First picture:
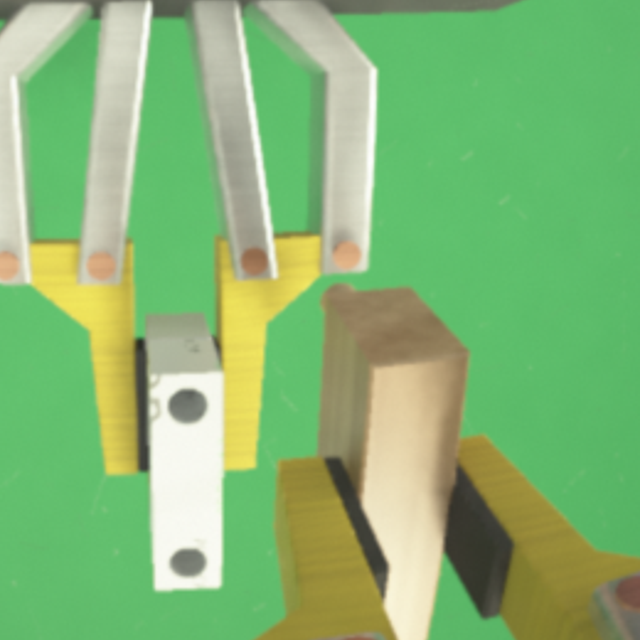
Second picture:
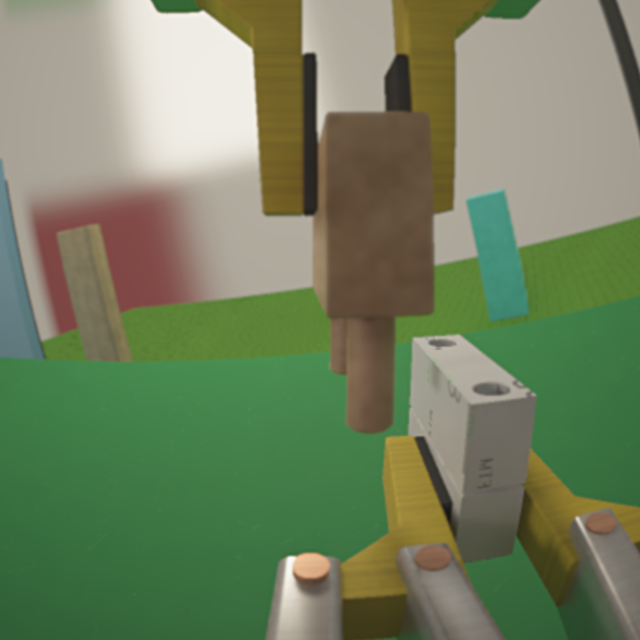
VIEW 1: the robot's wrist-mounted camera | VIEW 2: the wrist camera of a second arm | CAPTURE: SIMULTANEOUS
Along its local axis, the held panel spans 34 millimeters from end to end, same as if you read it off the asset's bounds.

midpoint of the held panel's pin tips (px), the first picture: (333, 386)
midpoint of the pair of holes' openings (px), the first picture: (187, 488)
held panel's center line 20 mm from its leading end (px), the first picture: (370, 458)
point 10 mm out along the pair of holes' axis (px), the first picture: (193, 522)
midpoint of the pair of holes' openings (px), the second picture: (464, 362)
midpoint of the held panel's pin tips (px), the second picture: (356, 395)
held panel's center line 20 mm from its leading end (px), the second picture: (356, 251)
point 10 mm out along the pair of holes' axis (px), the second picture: (466, 306)
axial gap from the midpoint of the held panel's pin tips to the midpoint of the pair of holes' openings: 1.5 mm
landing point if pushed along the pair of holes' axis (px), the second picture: (355, 405)
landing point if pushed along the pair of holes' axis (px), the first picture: (331, 382)
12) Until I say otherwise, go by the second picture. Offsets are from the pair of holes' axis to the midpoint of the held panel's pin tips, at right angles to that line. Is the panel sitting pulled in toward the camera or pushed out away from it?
Pulled in toward the camera, 20.3 mm.
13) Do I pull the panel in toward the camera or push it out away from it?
Push it out away from the camera, 20.3 mm.
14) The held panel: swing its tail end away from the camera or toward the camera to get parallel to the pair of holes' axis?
toward
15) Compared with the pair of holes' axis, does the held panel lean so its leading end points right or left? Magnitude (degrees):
1 degree right
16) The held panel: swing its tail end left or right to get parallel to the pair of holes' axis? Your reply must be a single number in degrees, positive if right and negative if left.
1
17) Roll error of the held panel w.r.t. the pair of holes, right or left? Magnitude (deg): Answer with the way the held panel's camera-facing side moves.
0 degrees
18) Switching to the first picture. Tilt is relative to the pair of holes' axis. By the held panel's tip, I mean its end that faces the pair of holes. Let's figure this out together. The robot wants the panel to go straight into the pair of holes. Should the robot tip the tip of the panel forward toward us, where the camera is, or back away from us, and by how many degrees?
Back away from us, 5 degrees.
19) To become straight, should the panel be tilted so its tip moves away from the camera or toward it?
It should be tilted so its tip moves away from the camera.
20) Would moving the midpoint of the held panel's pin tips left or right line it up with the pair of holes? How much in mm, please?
24.5 mm left
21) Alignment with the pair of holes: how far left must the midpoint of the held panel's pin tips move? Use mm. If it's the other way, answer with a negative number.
24.5
